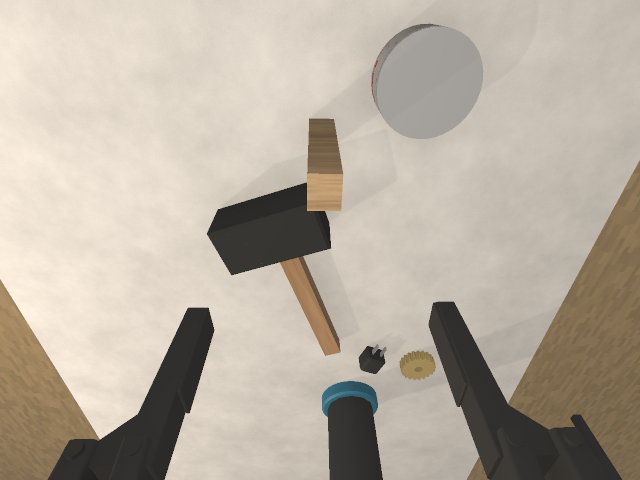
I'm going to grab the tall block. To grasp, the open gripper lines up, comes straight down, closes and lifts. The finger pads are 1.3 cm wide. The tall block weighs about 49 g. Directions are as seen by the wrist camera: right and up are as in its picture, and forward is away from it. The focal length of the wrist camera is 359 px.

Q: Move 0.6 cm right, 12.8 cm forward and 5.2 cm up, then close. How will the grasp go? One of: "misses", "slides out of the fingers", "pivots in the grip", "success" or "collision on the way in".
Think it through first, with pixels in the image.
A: Open fingertips: (270, 212) and (386, 210)
Their height above the table: 10.7 cm
Way in: clear.
Between the pads: nothing. They close 0.5 cm to the side of it.
Answer: misses
